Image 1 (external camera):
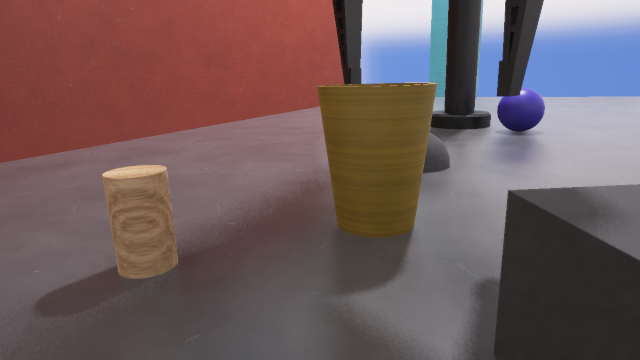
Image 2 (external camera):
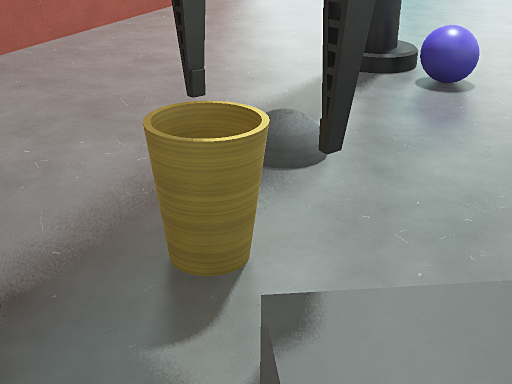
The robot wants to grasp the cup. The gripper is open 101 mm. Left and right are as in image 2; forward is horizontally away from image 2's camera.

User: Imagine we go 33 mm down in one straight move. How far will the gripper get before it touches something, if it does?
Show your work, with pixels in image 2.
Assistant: Path of the gripper's tip: (255, 119) to (254, 179)
Height above the table: 69 mm to 36 mm
Nothing is in the way.
Answer: All the way
